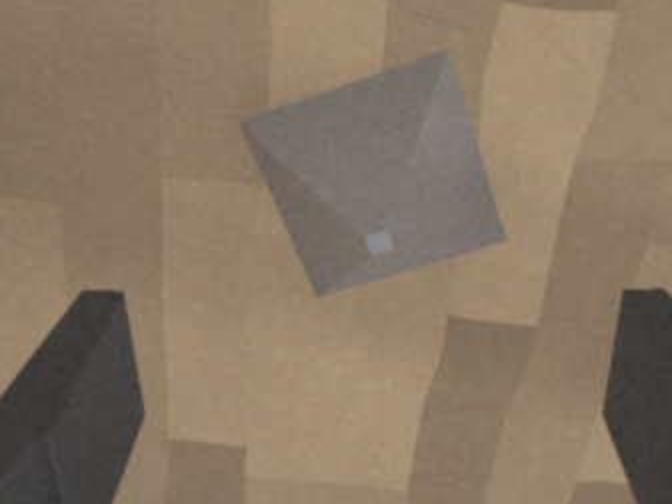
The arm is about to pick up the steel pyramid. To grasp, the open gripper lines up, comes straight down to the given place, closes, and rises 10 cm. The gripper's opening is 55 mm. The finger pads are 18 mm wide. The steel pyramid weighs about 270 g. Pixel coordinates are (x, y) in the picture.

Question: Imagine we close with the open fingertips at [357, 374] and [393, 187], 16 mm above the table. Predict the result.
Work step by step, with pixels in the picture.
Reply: Way in: a finger hits the steel pyramid at [393, 207].
Answer: A finger hits the steel pyramid on the way in.
